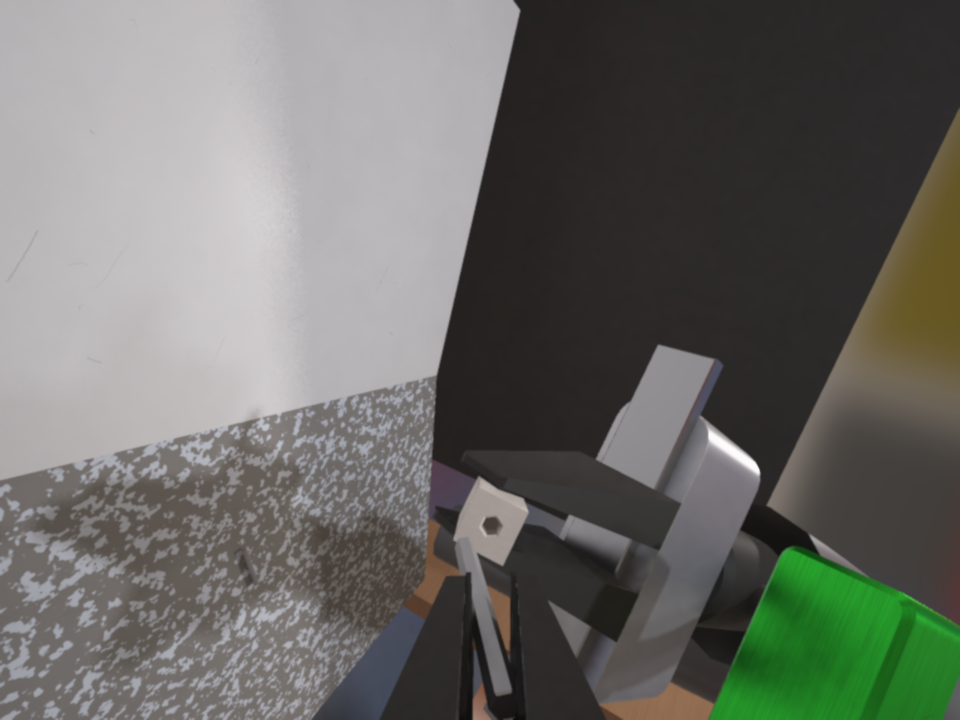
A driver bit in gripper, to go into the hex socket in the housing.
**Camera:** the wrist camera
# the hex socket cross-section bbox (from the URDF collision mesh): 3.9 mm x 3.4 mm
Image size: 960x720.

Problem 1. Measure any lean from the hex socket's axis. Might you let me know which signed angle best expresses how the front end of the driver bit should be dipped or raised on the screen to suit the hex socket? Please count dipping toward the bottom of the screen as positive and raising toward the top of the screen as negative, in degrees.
+7°
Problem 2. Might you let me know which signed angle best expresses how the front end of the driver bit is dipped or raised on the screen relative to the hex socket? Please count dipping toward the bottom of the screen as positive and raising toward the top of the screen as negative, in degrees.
-7°
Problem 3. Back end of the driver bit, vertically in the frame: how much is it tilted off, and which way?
7°, down
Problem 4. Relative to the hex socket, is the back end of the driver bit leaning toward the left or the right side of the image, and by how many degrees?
Toward the right side, 8 degrees
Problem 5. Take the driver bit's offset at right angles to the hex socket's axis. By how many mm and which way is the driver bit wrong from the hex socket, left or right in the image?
5 mm left
